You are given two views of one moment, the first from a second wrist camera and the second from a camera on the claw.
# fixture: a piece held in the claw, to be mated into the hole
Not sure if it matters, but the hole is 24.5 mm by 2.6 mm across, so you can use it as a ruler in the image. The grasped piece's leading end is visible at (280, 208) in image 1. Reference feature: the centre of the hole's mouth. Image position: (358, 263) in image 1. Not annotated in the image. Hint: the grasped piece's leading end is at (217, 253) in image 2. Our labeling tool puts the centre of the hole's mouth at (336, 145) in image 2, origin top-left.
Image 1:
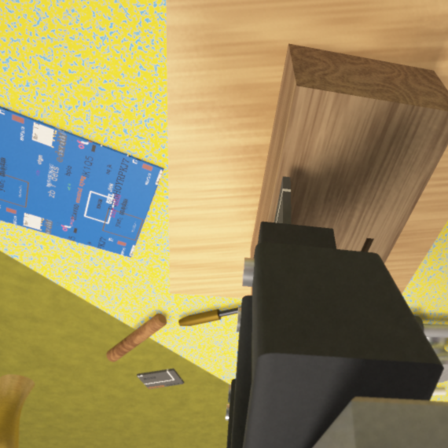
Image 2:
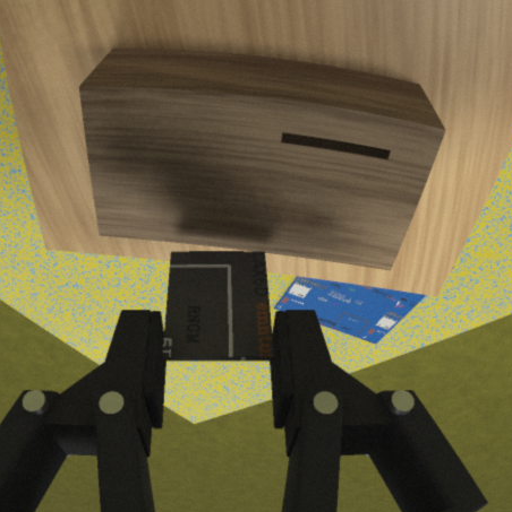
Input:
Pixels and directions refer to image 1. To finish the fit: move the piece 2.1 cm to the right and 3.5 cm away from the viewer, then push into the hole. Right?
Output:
No. Swing the piece's rear end 4.8° to the right and 5.2° toward the viewer, pivoting on its leading end. Turn it 2.6° clockwise, as seen from its rear end. Then make that move, and push it straight in.
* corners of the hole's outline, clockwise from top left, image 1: (366, 237), (374, 238), (351, 286), (344, 285)
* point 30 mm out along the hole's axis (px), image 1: (376, 334)
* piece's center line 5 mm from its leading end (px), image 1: (280, 220)
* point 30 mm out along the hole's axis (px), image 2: (348, 230)
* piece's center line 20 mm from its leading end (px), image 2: (218, 315)
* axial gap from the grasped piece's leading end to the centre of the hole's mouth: 0.5 cm
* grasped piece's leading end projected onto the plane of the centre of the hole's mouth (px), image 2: (219, 241)
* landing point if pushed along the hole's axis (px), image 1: (279, 198)
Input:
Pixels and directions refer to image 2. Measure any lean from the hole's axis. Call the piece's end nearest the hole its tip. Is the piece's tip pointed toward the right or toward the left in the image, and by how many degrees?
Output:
Toward the left, 6.4°
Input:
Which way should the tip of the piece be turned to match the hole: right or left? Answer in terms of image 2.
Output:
Right
